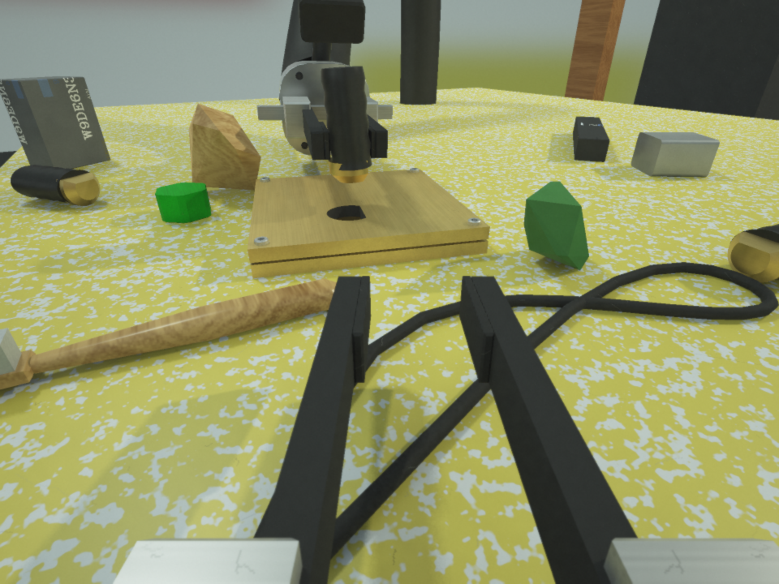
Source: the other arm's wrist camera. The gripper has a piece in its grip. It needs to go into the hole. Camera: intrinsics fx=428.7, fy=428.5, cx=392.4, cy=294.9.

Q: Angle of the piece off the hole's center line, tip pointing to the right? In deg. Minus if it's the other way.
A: 3.1
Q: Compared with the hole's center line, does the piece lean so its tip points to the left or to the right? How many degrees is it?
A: Right, 3.1°
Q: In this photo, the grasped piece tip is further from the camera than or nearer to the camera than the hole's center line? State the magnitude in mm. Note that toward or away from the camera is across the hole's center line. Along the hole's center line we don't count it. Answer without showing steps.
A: Further, 9 mm
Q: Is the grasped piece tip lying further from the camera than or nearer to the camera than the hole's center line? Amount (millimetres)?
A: Further, 9 mm
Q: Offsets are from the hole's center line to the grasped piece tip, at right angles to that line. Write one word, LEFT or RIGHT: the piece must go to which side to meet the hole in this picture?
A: LEFT
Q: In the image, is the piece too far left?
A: No
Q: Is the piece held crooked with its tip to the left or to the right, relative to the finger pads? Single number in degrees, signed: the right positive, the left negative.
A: 4.4
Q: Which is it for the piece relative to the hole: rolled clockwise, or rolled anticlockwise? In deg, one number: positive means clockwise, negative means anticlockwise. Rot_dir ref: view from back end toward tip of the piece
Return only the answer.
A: 0.6
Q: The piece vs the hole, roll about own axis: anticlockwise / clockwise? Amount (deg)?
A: Clockwise, 0.6°
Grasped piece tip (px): x=353, y=179
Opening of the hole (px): x=349, y=212
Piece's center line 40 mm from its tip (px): x=344, y=90
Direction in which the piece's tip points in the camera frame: [0.06, 0.87, 0.49]
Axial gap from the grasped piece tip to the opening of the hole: 14 mm
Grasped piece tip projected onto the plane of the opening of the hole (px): x=354, y=206
